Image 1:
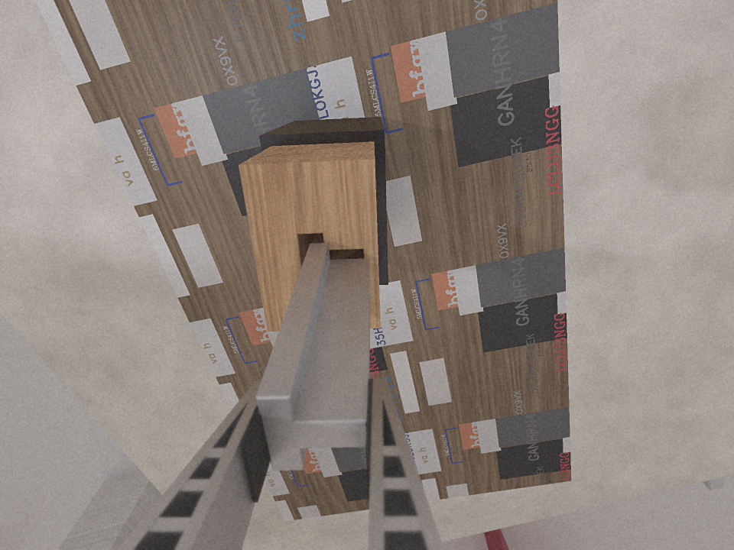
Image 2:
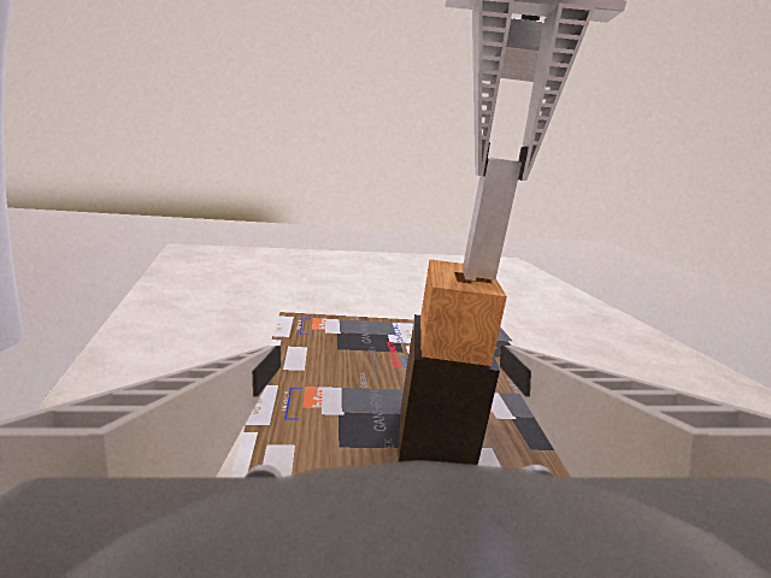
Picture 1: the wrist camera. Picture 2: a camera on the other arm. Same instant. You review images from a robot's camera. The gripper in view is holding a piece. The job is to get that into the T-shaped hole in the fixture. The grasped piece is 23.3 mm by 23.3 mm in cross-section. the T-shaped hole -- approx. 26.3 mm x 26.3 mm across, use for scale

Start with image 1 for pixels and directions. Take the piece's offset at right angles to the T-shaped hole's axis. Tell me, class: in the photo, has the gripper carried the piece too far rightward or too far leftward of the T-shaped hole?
It has carried it too far rightward.

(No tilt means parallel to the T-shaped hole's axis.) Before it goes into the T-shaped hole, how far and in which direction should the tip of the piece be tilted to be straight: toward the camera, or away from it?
2° away from the camera
